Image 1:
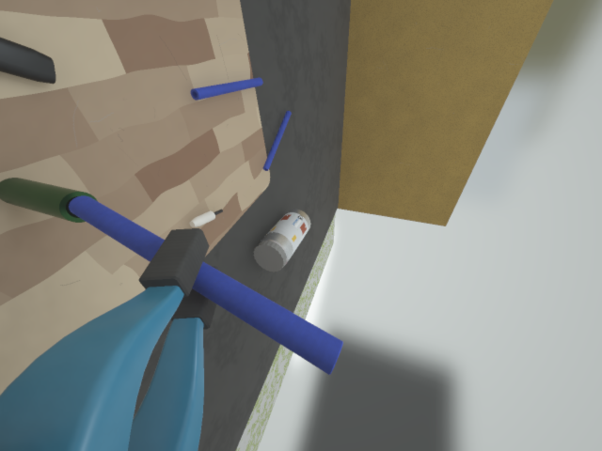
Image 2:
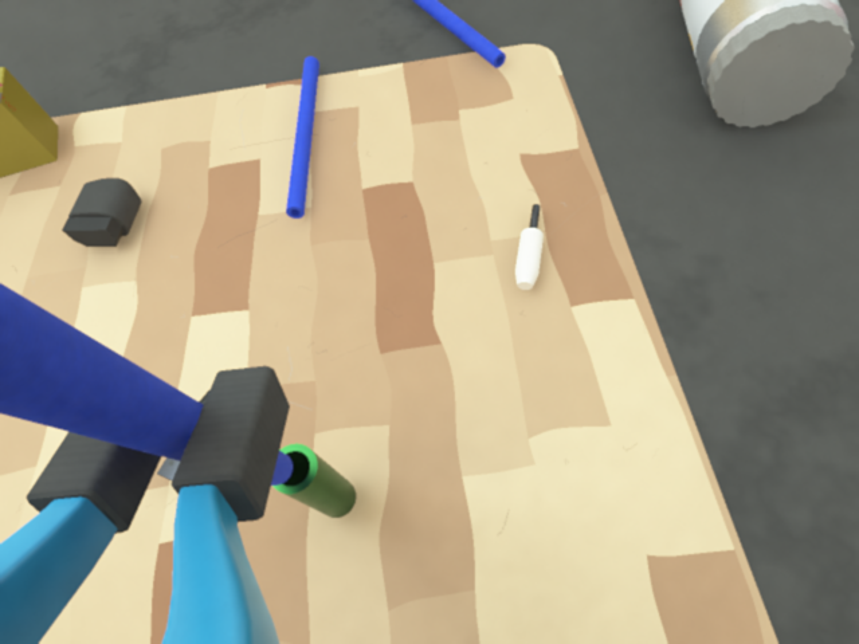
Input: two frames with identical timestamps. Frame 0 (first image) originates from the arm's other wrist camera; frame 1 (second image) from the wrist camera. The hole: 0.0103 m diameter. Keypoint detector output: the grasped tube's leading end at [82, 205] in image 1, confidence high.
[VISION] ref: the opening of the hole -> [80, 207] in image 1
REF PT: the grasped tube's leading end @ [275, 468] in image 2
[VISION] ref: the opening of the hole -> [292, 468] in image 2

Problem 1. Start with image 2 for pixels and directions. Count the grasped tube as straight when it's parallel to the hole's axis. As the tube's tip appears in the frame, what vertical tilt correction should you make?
Tip tilted down

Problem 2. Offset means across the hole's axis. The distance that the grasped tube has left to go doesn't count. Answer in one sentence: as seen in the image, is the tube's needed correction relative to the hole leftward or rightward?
Its needed correction is rightward.

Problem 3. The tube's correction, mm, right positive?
2.6 mm

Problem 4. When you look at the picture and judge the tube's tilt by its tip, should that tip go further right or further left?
The tip should go further right.
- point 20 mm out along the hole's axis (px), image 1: [109, 214]
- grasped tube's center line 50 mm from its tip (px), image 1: [160, 252]
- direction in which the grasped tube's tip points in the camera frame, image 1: [-0.88, -0.38, 0.29]
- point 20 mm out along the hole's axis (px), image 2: [267, 451]
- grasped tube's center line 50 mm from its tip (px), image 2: [218, 444]
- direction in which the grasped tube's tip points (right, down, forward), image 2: [-0.07, 0.36, 0.93]
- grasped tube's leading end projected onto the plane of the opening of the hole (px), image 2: [283, 473]
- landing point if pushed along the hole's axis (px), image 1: [73, 203]
